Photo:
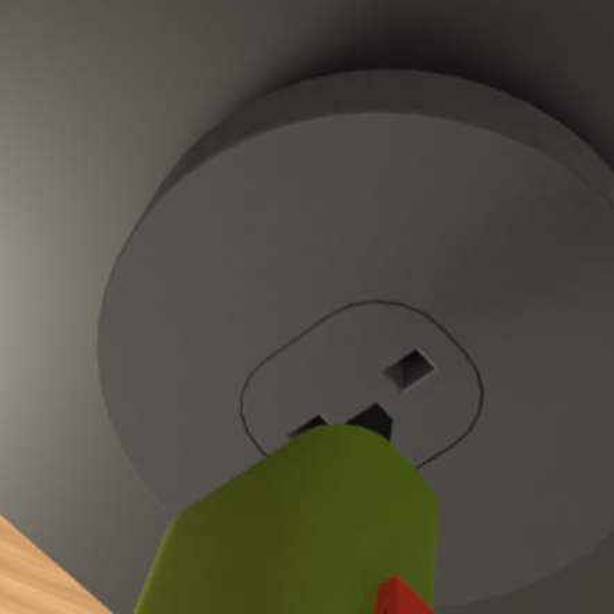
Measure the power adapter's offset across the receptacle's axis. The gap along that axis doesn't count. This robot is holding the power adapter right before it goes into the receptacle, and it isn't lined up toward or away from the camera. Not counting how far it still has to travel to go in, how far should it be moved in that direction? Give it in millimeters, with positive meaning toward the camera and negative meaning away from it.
-3.4 mm

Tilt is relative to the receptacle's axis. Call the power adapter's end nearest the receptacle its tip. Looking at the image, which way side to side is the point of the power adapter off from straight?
Right

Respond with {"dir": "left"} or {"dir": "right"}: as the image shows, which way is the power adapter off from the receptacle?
{"dir": "left"}

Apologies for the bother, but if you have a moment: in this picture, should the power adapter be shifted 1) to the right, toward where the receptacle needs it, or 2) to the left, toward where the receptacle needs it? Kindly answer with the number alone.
1

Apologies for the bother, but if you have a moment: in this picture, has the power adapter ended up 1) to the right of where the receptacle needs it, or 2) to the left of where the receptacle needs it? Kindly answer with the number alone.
2
